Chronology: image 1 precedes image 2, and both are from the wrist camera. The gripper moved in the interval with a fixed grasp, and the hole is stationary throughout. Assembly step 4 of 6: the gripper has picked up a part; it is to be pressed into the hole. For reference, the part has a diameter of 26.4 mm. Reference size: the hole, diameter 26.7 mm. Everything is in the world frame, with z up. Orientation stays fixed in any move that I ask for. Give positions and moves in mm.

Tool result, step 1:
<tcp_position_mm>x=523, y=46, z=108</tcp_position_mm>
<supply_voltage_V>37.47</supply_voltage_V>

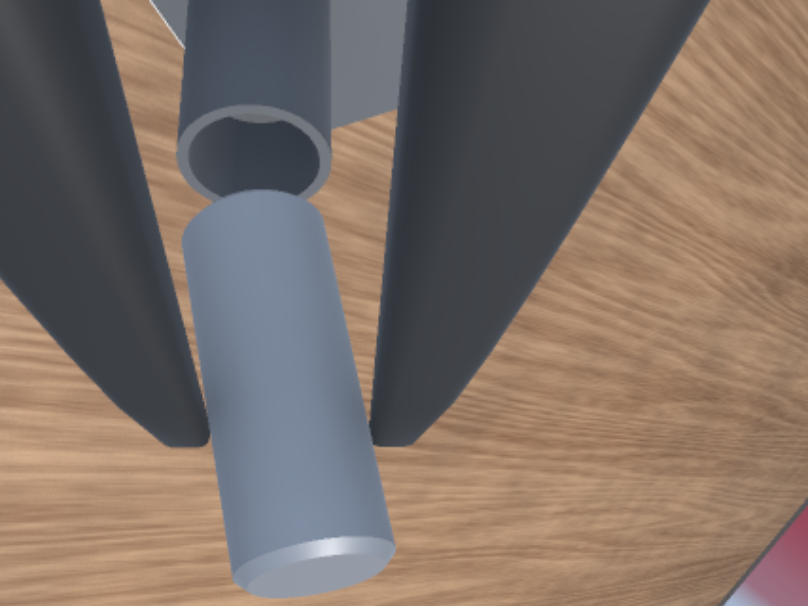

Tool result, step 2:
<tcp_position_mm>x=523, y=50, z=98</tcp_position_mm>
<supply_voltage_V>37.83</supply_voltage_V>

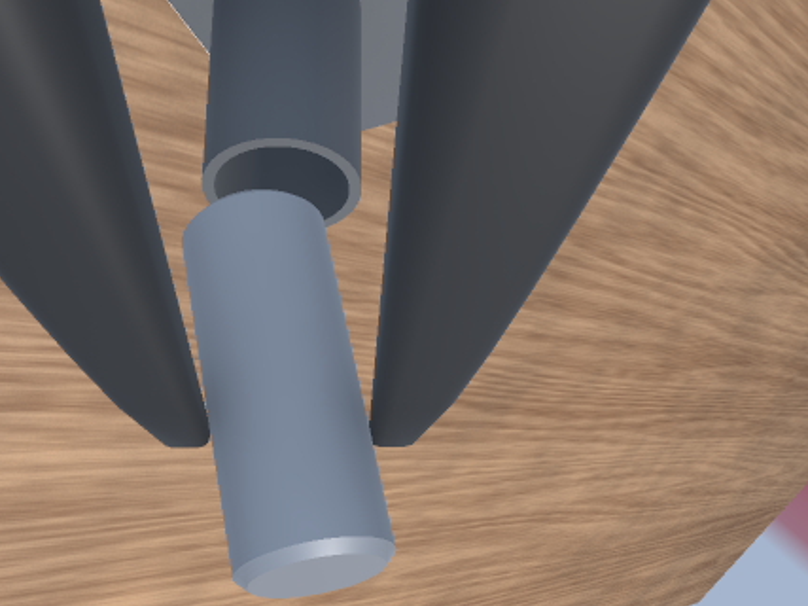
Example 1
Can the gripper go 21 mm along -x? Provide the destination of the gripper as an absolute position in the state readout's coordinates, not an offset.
x=502, y=50, z=98
